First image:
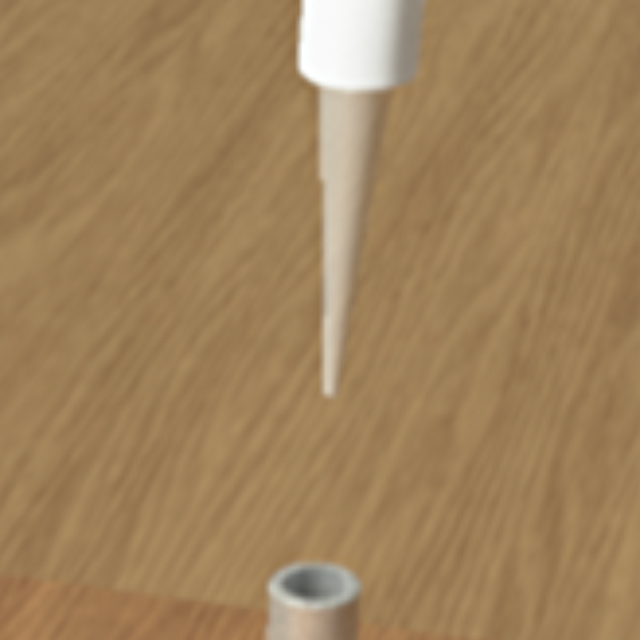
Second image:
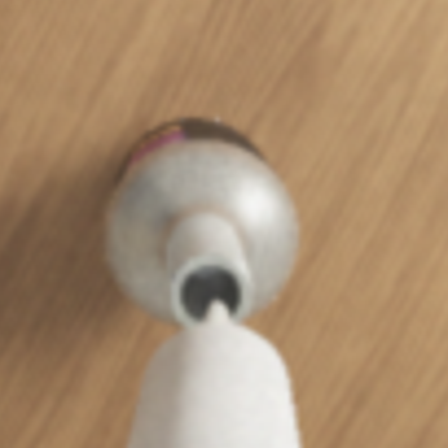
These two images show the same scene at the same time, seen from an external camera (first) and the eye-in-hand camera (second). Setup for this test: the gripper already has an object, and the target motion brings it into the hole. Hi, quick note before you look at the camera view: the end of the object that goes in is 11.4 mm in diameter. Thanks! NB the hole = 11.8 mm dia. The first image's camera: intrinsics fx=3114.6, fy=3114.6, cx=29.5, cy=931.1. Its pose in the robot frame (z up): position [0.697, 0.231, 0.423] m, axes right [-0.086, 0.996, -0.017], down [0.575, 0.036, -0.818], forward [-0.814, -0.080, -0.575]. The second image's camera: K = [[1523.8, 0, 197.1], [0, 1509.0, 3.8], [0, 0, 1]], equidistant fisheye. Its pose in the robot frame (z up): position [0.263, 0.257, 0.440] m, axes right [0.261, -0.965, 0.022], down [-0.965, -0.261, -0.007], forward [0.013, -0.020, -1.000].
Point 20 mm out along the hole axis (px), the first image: [319, 480]
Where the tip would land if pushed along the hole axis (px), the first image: [323, 596]

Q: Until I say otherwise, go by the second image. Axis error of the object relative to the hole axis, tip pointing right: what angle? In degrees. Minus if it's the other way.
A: 2

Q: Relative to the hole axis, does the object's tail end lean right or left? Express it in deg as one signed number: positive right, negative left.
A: -2
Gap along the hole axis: 38 mm
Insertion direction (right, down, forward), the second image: [-0.02, 0.01, 1.00]
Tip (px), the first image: [331, 394]
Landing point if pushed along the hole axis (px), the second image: [209, 270]
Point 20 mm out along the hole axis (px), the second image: [214, 315]

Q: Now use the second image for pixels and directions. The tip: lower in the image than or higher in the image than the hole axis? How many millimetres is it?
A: 5 mm higher

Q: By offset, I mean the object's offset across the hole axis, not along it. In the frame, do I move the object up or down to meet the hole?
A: down
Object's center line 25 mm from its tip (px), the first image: [343, 252]
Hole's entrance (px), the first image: [315, 583]
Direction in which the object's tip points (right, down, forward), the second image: [0.02, 0.01, 1.00]
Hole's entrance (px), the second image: [210, 294]

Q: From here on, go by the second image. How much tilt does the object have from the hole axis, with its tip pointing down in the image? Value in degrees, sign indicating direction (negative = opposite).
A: 0
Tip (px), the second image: [217, 309]
